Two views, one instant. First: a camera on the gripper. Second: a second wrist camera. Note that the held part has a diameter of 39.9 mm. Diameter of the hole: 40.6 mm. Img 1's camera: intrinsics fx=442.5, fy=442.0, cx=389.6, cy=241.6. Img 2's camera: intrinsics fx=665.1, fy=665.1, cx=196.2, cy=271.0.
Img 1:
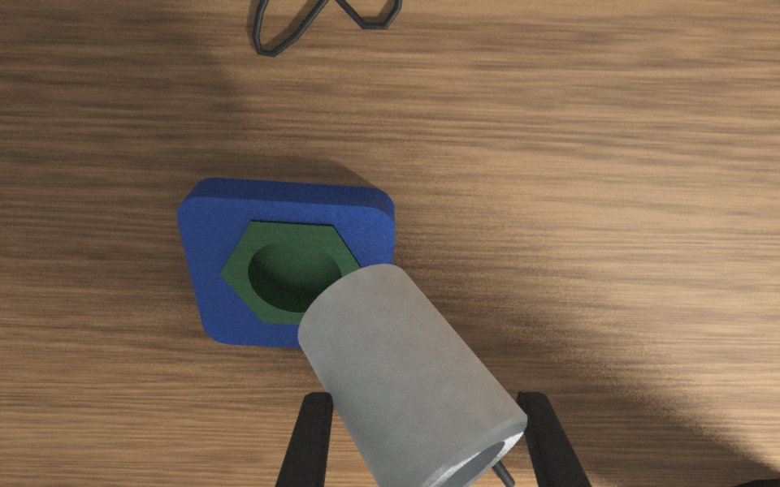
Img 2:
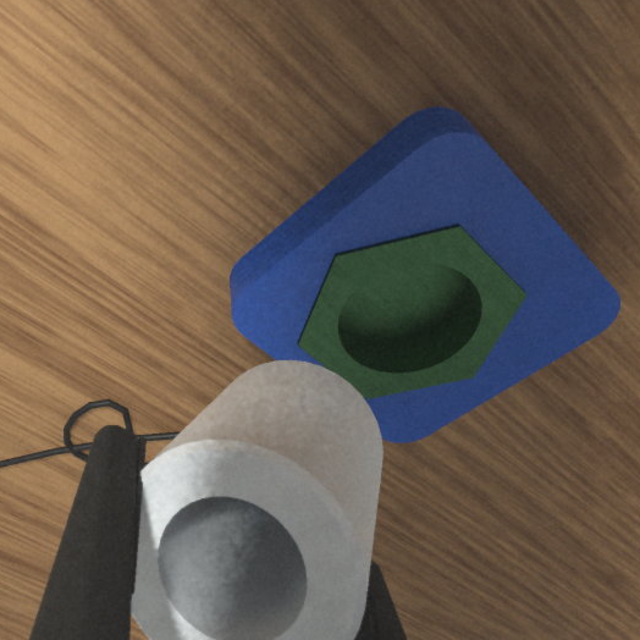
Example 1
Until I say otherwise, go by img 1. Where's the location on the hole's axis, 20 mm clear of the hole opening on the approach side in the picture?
(286, 310)

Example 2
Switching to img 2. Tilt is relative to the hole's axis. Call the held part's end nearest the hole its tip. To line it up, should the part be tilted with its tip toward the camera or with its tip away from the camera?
Tilt it 33° with its tip toward the camera.

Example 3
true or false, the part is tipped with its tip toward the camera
false

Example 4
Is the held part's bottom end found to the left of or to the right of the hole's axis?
left

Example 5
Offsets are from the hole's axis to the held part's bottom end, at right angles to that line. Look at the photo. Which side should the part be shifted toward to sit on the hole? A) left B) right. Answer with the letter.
B

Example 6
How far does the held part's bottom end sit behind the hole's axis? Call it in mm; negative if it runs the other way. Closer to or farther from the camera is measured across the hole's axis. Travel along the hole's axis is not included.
-13.0

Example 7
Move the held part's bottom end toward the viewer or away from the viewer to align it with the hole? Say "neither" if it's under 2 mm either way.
away

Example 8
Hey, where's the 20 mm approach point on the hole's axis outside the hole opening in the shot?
(429, 369)

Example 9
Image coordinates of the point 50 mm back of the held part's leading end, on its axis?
(239, 553)

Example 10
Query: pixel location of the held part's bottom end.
(292, 445)

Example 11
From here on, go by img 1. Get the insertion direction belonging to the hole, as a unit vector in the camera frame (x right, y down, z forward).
[0.00, -0.57, 0.82]

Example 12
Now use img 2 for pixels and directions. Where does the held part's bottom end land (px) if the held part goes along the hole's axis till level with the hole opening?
(274, 319)

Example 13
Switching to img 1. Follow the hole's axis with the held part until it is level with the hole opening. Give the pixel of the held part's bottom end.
(363, 232)

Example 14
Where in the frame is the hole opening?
(295, 278)

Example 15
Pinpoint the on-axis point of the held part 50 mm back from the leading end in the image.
(454, 452)

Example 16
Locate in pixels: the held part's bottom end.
(356, 312)

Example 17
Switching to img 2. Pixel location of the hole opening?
(409, 321)

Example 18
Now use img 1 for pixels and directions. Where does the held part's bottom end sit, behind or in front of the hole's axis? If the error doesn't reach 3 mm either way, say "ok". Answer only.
in front
